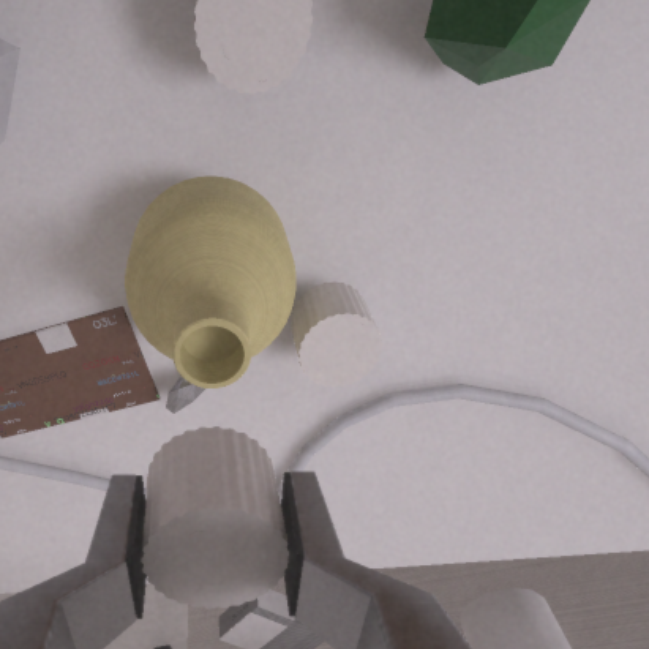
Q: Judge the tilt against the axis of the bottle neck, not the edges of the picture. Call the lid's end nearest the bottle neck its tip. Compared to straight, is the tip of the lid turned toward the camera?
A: No
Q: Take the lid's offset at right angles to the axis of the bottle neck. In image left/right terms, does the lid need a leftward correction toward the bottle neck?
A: No
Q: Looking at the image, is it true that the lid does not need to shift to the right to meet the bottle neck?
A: No
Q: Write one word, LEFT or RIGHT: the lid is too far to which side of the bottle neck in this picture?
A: LEFT
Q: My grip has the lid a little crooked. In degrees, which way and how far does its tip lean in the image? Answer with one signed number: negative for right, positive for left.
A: 2°
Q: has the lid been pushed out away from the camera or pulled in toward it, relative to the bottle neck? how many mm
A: pushed out away from the camera, 8.2 mm
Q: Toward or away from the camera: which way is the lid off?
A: Away from the camera
